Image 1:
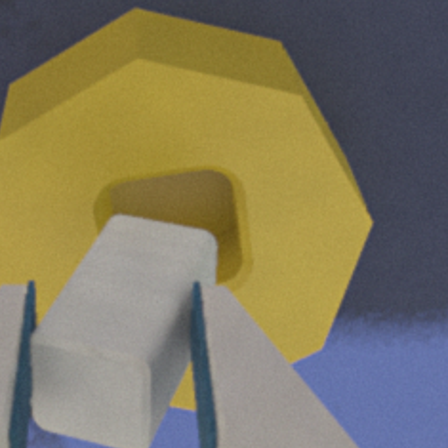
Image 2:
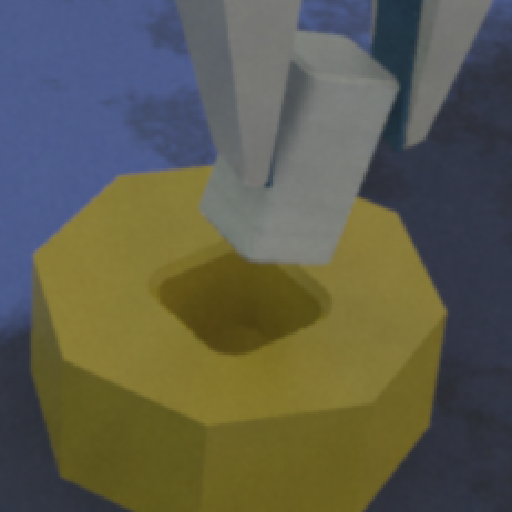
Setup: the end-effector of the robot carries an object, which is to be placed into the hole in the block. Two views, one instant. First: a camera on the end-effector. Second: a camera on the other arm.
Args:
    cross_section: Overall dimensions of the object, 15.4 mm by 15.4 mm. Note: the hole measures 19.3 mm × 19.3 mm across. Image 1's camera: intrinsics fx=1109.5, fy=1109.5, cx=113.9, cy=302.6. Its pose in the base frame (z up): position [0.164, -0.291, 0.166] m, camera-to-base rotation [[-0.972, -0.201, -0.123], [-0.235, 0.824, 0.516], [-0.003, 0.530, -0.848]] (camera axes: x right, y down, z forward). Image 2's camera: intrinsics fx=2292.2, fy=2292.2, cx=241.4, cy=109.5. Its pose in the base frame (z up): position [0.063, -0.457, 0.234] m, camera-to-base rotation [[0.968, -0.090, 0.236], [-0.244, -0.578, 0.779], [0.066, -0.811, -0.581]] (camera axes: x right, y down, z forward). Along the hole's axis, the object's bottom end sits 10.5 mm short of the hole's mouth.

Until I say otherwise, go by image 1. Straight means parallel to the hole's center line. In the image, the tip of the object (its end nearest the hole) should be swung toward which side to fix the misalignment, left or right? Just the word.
left
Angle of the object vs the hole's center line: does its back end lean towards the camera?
no
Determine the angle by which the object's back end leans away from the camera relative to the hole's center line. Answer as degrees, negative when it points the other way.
3
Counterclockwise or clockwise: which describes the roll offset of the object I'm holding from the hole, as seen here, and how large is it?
Clockwise, 10°.
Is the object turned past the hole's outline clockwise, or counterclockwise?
clockwise
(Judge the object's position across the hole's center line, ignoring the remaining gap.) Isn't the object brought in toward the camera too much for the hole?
Yes
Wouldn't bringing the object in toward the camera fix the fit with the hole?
No
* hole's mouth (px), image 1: x=174, y=238
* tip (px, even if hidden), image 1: x=163, y=266
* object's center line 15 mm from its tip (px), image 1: x=126, y=329
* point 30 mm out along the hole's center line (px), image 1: x=185, y=354
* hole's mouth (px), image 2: x=240, y=293
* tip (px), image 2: x=262, y=238
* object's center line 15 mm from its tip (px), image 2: x=298, y=144
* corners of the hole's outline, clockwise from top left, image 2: x=146, y=280, x=252, y=235, x=334, y=306, x=226, y=356
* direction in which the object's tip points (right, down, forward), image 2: [-0.32, 0.88, 0.34]
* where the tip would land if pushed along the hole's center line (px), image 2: x=257, y=295
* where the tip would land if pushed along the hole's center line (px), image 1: x=160, y=230
